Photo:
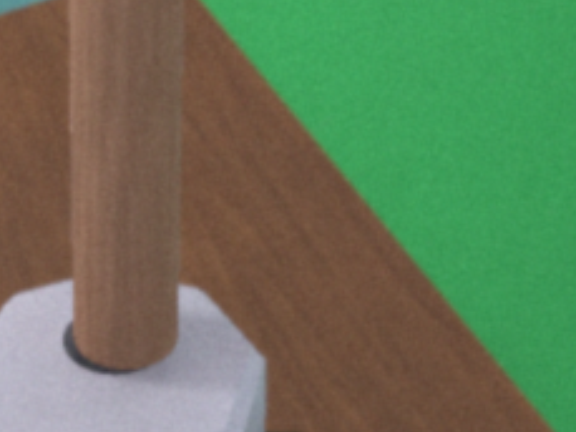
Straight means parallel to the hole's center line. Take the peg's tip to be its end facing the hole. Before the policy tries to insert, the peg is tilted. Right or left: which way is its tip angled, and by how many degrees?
Left, 1.6 degrees
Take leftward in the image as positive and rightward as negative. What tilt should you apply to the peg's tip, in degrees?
-1.6°
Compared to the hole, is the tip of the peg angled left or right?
Left.
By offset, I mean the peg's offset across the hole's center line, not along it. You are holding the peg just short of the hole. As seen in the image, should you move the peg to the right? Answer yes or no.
No
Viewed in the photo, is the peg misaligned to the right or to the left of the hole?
Right
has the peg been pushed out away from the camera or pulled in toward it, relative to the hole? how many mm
pulled in toward the camera, 2 mm
